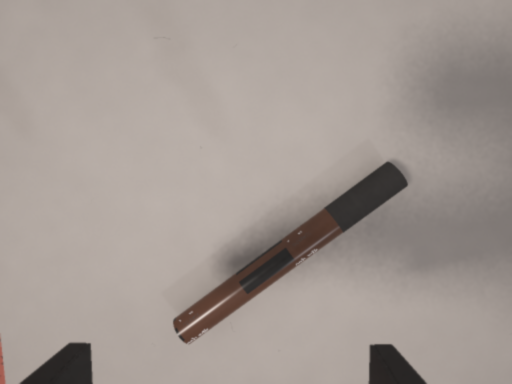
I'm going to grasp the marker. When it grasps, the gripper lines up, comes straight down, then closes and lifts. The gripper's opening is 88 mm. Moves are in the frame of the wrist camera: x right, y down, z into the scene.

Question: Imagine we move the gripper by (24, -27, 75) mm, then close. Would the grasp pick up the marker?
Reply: Yes

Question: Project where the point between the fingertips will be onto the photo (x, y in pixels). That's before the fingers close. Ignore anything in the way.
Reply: (285, 244)

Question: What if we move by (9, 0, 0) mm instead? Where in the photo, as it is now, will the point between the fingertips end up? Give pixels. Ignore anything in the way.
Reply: (257, 366)

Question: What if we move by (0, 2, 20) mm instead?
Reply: (233, 345)

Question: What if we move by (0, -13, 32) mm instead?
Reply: (235, 294)
